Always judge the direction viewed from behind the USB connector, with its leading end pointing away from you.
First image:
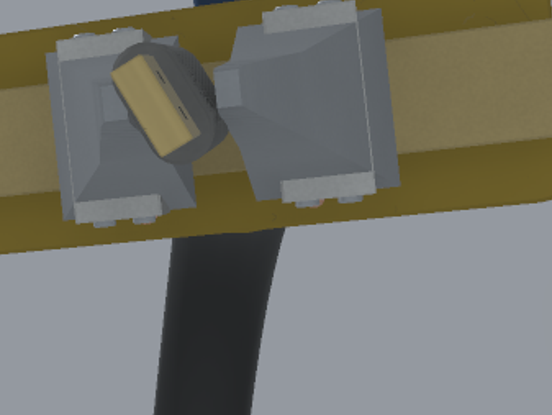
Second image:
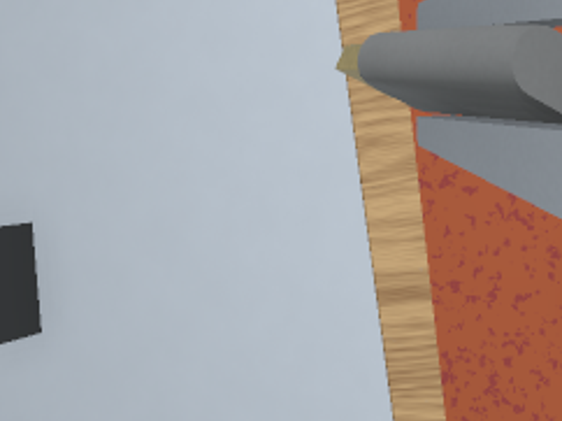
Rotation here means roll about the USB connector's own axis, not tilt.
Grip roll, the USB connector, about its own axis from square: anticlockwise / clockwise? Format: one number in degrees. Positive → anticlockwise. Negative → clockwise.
-25
